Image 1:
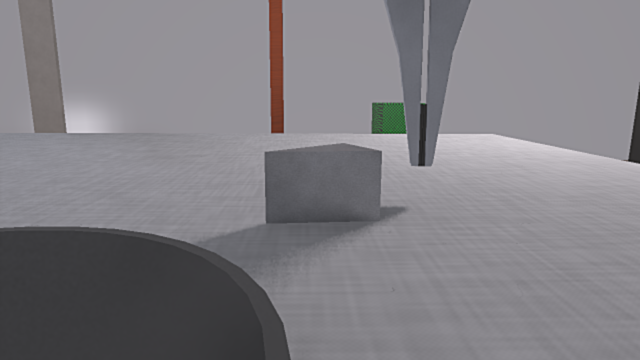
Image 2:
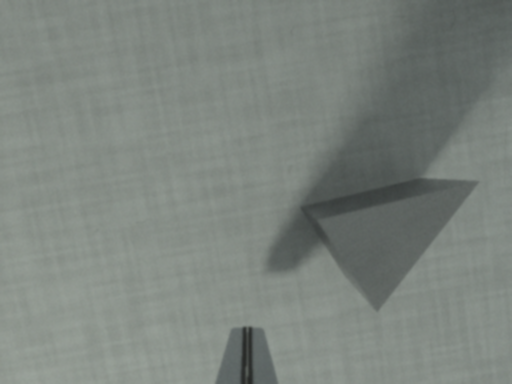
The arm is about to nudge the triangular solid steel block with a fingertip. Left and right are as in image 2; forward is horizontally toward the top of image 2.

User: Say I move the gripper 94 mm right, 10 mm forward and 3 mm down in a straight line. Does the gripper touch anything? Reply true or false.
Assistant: false
